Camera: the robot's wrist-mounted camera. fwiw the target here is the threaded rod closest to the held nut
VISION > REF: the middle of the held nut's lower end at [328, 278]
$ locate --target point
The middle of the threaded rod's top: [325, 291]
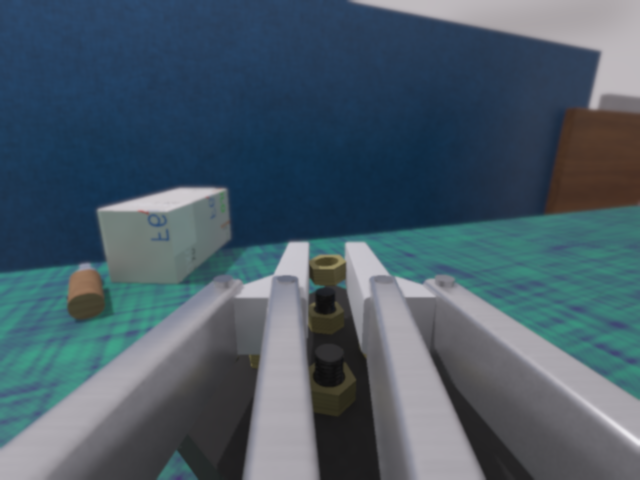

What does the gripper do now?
Swing the held nut's tail end 5 degrees to the right and 3 degrees away from the viewer, pivoting on its lower end. Move the held nut 1.0 mm to the left and 1.0 mm toward the viewer. Then push it straight on.
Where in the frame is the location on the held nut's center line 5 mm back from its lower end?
[327, 265]
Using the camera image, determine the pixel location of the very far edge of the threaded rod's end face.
[325, 286]
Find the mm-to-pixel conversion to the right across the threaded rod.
2.7
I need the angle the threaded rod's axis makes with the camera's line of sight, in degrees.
65 degrees
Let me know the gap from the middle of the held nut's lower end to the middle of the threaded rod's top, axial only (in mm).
4.9 mm
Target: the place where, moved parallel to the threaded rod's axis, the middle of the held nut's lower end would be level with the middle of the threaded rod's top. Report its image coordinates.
[327, 290]
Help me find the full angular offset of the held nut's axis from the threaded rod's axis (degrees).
6 degrees
